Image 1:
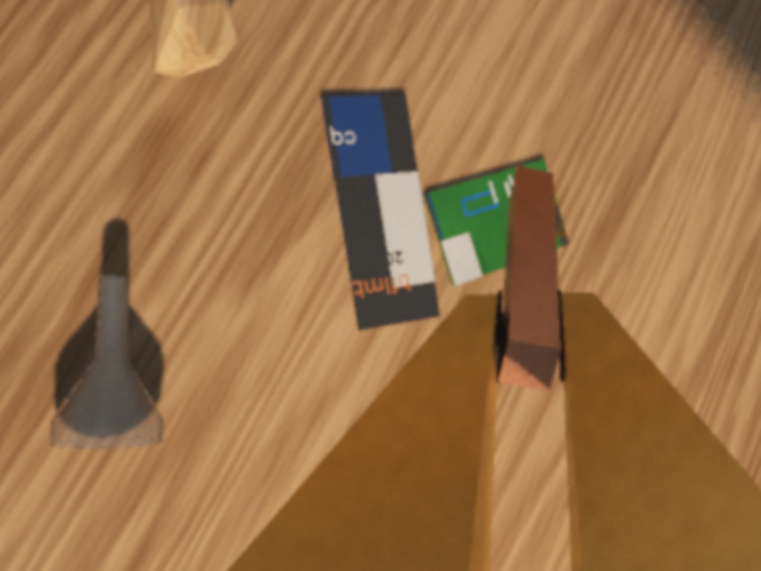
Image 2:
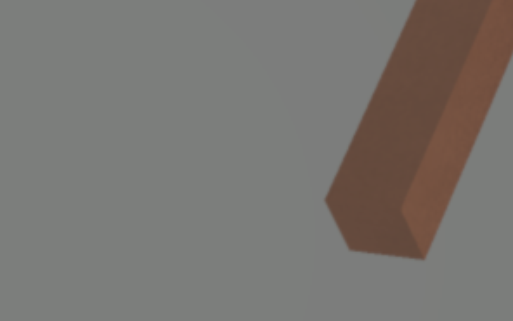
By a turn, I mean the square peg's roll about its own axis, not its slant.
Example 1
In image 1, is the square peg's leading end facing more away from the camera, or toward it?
away
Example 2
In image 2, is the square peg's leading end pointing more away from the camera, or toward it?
toward
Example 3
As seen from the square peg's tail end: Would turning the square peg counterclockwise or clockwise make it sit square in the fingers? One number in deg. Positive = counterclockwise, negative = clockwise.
13
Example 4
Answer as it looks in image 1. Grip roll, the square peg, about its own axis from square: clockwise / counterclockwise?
clockwise
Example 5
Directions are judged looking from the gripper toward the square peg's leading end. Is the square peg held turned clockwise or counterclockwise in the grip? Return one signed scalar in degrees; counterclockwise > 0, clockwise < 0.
-13
